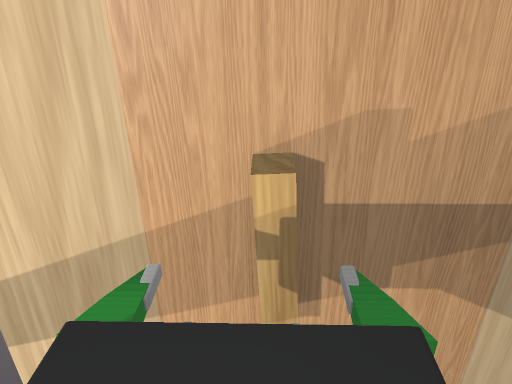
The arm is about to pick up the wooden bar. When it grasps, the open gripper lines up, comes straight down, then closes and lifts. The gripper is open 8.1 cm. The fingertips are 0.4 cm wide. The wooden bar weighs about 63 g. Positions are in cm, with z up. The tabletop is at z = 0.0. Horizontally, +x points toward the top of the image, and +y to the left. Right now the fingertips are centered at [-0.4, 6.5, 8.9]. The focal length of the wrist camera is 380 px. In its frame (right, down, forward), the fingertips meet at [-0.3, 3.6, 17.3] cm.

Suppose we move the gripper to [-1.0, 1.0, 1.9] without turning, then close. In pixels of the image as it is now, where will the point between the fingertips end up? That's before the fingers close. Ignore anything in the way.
[344, 206]

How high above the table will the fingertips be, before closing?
1.9 cm

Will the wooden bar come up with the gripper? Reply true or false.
false

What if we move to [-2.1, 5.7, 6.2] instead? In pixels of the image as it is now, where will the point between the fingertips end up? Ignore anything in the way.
[266, 262]

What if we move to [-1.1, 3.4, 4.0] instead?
[307, 225]
